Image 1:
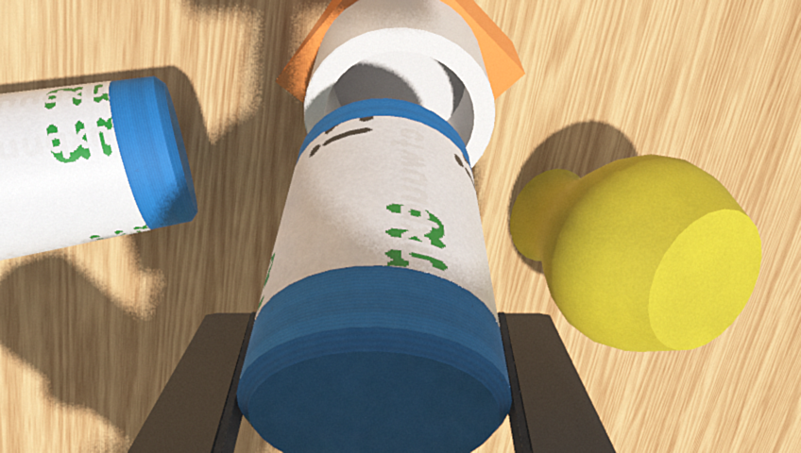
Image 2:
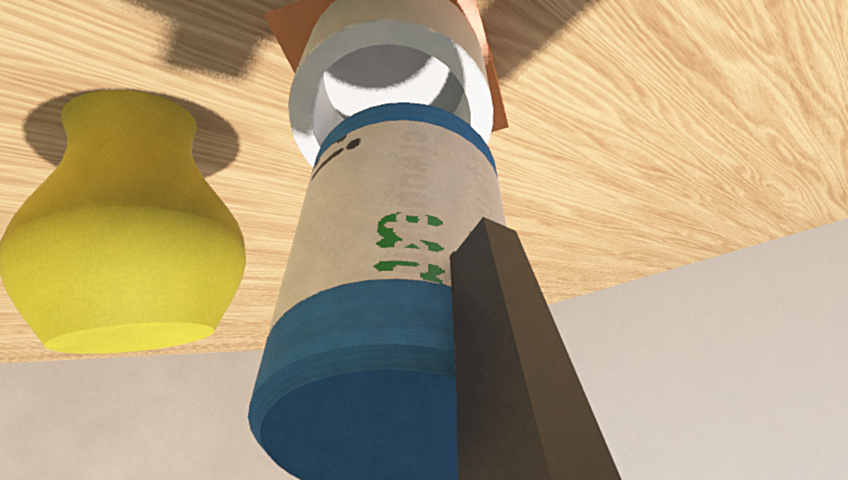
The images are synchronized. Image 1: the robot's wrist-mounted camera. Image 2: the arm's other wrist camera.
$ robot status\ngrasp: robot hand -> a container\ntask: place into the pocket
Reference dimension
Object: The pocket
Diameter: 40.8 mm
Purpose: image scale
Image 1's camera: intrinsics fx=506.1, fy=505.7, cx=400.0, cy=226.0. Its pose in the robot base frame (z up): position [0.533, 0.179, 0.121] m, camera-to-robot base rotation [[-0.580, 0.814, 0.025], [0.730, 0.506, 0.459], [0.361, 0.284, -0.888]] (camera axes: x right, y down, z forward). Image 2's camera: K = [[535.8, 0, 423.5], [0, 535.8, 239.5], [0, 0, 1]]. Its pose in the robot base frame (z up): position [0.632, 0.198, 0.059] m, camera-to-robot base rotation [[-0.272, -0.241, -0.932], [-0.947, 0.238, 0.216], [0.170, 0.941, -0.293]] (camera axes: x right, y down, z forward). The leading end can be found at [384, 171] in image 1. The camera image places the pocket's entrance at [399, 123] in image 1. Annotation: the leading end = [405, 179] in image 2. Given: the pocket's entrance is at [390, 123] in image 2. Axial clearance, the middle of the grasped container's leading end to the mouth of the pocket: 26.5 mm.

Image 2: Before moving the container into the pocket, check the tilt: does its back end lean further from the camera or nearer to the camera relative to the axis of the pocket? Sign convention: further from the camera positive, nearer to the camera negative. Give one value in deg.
0

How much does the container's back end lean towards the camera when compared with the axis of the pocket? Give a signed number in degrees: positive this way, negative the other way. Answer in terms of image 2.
0
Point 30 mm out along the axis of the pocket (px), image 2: [384, 195]
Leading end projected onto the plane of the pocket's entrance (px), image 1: [386, 113]
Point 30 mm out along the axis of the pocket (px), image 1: [399, 192]

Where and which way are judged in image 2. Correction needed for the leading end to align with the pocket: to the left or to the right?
Left

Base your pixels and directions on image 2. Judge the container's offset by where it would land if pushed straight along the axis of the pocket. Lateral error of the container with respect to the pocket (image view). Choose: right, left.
Right
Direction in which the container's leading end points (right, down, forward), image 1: [0.00, -0.67, 0.74]
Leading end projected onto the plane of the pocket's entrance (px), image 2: [408, 118]
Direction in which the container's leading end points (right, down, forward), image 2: [0.00, -0.67, 0.74]

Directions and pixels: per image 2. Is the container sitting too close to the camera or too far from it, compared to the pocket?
Too close

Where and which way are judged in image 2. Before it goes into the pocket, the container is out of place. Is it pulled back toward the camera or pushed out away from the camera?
Pulled back
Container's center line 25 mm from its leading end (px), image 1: [381, 248]
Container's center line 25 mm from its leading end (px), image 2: [402, 261]

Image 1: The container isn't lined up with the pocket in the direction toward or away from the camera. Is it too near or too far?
Too near

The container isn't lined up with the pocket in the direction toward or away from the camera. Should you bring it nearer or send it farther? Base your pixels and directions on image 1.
Farther
